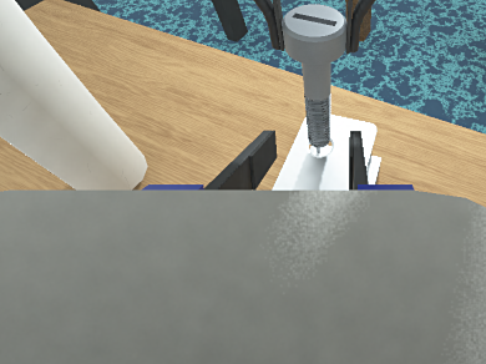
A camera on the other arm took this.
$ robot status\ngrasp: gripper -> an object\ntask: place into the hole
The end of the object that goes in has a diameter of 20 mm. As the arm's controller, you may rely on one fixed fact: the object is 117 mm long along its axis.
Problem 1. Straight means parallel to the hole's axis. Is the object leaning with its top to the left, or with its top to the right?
Top to the right
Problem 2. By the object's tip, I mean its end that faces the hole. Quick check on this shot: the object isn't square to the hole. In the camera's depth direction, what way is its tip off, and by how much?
Toward the camera, 2.0°
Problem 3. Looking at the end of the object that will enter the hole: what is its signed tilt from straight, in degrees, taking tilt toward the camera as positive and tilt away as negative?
2.0°
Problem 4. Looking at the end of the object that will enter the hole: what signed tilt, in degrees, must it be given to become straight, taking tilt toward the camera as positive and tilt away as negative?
-2.0°
